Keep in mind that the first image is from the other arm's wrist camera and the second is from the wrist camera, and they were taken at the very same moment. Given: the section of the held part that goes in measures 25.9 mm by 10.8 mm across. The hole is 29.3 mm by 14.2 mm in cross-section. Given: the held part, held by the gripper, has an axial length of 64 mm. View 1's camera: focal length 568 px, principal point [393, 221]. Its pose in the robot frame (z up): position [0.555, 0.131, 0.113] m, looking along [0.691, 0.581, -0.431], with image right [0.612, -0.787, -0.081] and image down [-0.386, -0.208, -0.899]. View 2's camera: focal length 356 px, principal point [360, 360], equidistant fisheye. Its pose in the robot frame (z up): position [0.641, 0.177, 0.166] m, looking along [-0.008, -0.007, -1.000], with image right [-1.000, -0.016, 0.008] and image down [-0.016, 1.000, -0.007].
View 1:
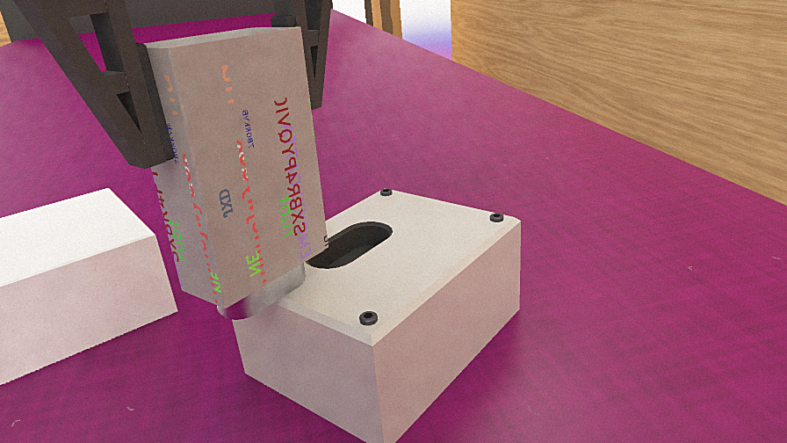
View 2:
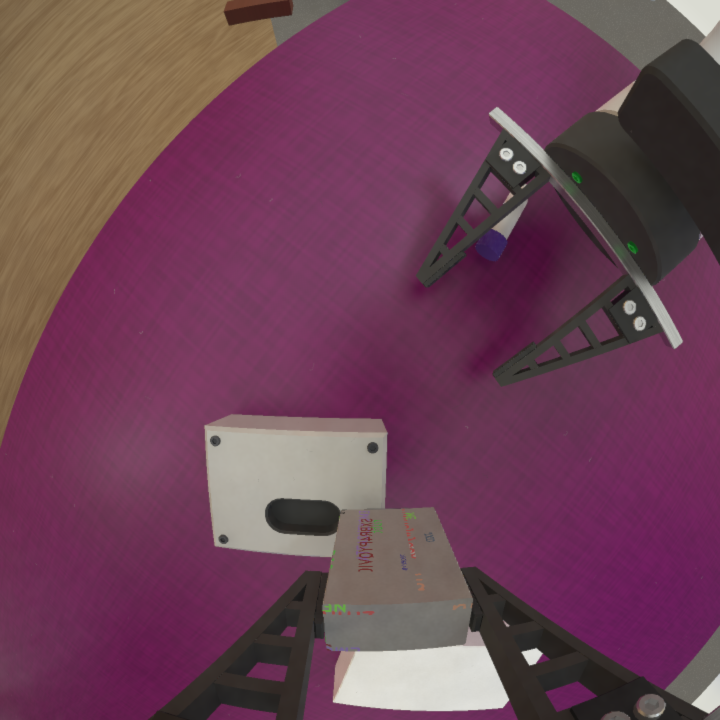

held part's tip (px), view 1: [264, 294]
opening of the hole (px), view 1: [349, 243]
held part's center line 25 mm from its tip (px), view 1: [247, 204]
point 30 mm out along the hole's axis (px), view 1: [337, 147]
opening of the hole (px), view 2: [303, 517]
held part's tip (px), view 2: [386, 519]
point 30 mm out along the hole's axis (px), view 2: [290, 555]
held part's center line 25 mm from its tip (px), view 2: [390, 551]
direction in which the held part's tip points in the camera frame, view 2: [0.03, 0.00, 1.00]
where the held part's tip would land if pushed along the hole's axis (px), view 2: [386, 519]
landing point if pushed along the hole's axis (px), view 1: [264, 296]
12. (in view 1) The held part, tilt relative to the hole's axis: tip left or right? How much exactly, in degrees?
1° left
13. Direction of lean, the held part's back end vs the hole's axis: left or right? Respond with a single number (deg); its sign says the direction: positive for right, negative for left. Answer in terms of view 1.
1
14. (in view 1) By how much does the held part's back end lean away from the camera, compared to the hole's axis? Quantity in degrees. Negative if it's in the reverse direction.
2
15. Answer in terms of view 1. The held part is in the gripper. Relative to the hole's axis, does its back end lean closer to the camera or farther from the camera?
farther
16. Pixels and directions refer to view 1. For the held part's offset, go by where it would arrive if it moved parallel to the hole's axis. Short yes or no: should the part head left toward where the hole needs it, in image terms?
No
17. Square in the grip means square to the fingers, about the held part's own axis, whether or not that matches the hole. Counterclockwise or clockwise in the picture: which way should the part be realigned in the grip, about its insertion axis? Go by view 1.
clockwise
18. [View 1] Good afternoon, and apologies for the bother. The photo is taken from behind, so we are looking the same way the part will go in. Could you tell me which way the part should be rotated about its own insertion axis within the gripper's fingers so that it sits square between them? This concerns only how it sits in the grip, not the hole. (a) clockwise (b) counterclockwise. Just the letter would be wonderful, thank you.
a
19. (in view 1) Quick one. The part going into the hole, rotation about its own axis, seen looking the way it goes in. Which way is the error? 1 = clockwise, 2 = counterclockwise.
2
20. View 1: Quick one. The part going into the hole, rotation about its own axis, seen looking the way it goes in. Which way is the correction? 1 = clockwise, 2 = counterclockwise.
1
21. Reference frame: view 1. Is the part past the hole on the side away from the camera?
No
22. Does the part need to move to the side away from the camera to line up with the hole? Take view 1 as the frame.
Yes
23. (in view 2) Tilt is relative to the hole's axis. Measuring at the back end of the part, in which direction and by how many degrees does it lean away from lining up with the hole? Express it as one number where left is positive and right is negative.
+2°
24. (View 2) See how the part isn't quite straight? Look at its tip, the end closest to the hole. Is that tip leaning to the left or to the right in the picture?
Right
